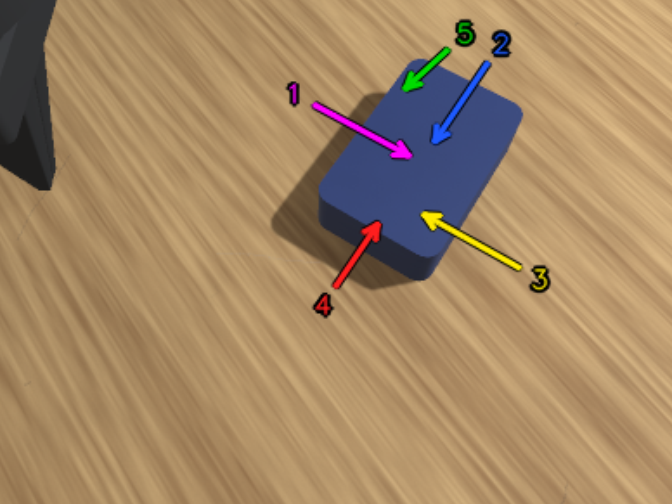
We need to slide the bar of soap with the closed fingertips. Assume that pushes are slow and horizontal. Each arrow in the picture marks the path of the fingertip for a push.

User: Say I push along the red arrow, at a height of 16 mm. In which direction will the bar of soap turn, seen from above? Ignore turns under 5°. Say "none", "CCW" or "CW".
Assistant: none

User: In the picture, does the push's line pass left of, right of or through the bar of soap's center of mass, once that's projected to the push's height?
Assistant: Through it

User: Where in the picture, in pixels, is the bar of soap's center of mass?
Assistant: (419, 165)

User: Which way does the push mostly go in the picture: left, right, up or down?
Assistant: up

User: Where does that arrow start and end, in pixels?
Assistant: From (336, 286) to (377, 224)
